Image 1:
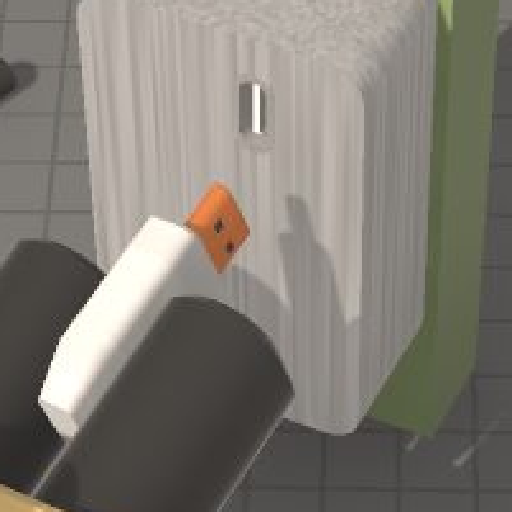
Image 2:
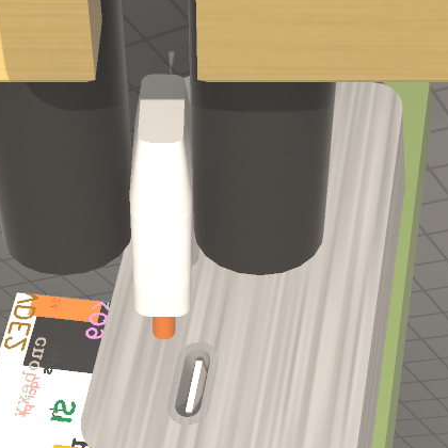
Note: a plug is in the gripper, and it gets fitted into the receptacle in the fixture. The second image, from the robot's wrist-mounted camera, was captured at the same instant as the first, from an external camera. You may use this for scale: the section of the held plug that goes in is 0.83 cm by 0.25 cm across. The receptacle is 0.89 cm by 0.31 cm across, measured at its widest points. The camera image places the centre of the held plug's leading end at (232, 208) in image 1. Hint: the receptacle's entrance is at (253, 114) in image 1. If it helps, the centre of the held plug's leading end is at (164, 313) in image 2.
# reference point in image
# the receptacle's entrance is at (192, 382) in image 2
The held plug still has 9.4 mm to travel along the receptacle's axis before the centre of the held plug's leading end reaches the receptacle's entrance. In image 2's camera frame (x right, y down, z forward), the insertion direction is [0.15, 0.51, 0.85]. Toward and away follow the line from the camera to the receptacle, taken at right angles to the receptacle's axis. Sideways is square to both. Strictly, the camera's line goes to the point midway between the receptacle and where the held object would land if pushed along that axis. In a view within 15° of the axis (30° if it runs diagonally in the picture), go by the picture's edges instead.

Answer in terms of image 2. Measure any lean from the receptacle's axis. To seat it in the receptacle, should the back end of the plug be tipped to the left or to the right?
left
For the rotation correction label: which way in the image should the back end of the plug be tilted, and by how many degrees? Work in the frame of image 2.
Left, 13°
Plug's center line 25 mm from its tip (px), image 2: (162, 141)
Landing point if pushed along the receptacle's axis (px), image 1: (274, 148)
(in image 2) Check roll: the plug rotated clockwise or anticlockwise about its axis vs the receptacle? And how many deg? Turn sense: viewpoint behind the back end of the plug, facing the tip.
Anticlockwise, 11°
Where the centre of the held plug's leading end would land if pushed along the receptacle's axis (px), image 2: (179, 352)
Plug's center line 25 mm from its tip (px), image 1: (93, 399)
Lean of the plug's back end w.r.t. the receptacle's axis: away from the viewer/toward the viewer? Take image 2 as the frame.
Away
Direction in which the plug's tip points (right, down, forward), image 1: [0.56, -0.79, 0.27]
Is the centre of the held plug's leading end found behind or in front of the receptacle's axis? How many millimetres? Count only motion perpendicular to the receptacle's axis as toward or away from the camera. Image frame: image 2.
Behind, 4.5 mm
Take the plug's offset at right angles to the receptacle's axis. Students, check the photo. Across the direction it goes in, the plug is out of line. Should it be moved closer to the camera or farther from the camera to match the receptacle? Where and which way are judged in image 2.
Closer
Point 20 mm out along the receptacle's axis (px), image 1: (161, 243)
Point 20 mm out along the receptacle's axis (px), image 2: (160, 296)
